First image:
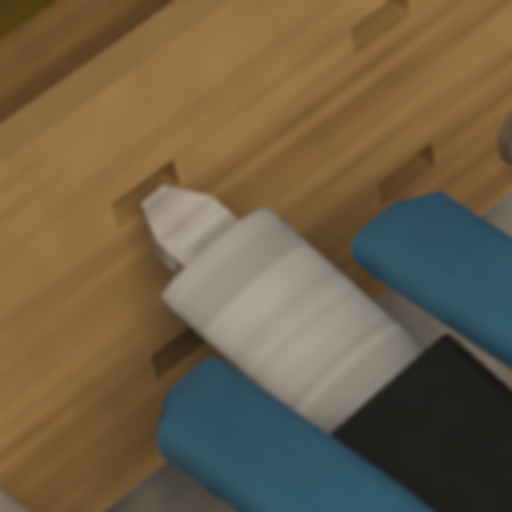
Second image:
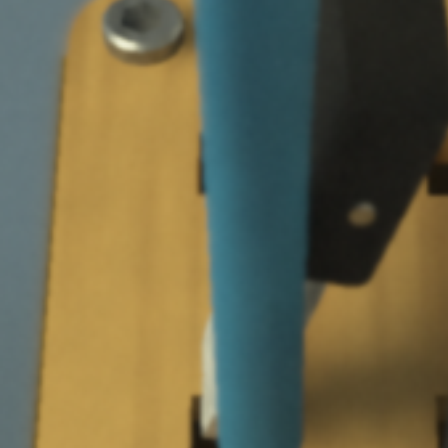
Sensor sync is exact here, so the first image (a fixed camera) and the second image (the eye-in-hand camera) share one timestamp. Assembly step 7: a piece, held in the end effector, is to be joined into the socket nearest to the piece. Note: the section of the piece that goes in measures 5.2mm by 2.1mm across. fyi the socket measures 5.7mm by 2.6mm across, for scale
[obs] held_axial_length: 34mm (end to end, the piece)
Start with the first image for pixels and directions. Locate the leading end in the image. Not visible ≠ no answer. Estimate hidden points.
[152, 197]

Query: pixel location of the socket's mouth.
[145, 193]

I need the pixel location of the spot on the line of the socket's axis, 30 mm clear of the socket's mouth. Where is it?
[453, 405]

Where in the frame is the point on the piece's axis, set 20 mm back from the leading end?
[361, 384]

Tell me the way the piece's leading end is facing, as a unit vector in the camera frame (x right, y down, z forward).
[-0.75, -0.66, 0.09]

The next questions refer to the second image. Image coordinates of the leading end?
[208, 424]

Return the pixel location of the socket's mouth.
[209, 430]

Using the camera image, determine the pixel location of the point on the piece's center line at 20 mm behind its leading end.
[306, 215]

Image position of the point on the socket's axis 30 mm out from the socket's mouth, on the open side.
[189, 85]

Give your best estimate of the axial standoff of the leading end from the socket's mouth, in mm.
0.6

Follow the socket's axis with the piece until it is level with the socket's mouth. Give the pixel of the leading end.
[208, 429]

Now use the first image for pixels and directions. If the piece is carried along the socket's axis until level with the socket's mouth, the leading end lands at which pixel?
[146, 193]

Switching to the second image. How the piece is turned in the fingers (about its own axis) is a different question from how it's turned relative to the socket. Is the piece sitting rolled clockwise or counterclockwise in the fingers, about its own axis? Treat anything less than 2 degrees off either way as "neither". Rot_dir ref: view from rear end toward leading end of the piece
neither

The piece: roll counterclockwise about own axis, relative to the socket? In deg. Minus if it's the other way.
3

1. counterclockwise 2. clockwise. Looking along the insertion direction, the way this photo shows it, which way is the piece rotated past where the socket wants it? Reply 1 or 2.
1

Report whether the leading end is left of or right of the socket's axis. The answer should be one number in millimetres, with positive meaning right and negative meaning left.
0.0

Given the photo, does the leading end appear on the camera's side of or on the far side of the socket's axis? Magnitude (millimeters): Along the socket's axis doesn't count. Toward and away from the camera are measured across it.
0.0 mm

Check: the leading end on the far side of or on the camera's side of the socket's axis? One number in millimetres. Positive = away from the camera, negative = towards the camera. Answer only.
0.0

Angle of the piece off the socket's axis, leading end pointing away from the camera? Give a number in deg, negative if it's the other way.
0

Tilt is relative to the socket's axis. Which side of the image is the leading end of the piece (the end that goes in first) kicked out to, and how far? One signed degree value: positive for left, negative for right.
18°

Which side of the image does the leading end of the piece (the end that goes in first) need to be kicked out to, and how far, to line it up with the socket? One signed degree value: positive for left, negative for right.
-18°
